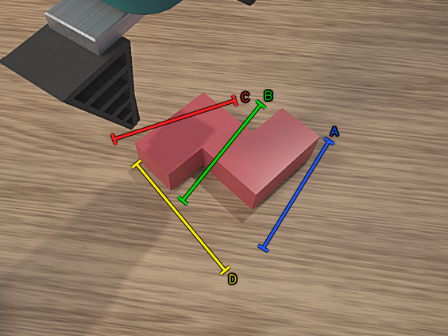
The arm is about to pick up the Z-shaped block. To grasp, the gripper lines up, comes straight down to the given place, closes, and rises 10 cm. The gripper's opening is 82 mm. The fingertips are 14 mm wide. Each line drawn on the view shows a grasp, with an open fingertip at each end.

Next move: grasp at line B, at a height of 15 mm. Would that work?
Yes.
